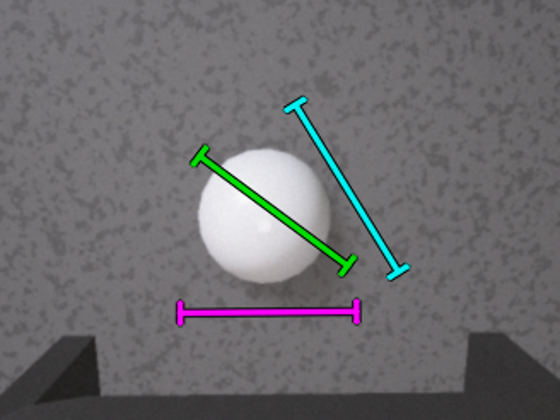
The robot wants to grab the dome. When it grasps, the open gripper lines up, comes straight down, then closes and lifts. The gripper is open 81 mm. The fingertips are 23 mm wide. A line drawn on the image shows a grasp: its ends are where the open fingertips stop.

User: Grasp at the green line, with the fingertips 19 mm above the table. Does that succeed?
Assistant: No
